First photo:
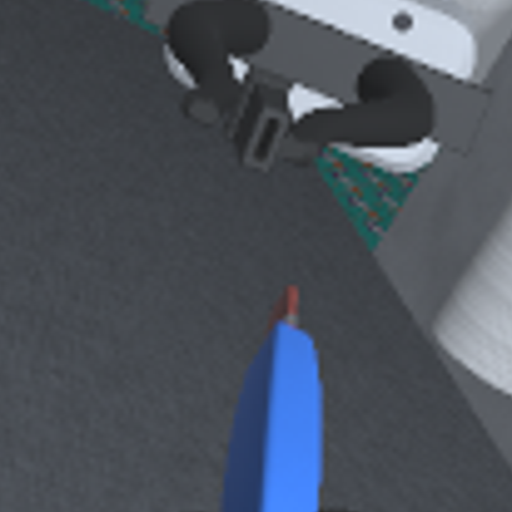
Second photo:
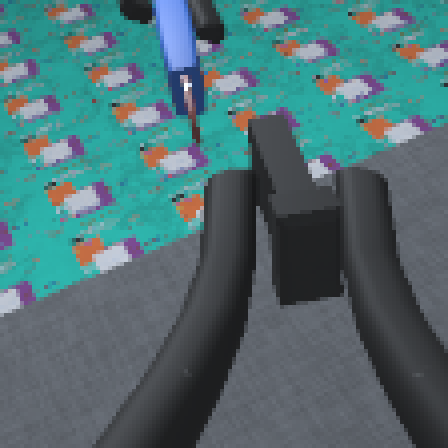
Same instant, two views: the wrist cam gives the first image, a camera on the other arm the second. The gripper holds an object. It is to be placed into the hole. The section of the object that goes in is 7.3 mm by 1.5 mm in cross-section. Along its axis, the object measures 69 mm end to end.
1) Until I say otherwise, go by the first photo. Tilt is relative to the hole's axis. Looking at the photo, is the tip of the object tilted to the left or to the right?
To the right.

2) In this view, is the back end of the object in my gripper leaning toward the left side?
Yes

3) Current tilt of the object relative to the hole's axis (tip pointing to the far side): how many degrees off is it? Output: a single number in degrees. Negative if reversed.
-4

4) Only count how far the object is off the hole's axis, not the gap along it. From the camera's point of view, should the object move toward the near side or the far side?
Toward the near side.

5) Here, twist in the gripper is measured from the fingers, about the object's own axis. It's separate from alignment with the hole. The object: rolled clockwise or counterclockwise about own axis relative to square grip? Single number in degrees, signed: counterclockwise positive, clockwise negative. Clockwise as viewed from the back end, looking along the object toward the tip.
-30

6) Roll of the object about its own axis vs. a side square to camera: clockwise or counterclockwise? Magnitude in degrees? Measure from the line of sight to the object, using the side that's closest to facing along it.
Unclear from this view: probably between 43 degrees clockwise and 14 degrees clockwise. A closer look or another angle would help.
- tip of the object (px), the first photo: (283, 295)
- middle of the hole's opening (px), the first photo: (266, 140)
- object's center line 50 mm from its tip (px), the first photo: (270, 489)
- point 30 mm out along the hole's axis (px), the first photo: (282, 192)
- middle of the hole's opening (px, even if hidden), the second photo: (266, 146)
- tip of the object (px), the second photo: (196, 134)
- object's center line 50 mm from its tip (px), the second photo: (176, 32)
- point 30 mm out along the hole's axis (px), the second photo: (227, 47)
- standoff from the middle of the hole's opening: 28 mm
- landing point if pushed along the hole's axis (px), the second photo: (228, 240)
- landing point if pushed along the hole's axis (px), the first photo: (268, 235)

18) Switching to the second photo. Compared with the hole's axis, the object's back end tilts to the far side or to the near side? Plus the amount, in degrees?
far side, 9 degrees

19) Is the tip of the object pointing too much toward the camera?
Yes
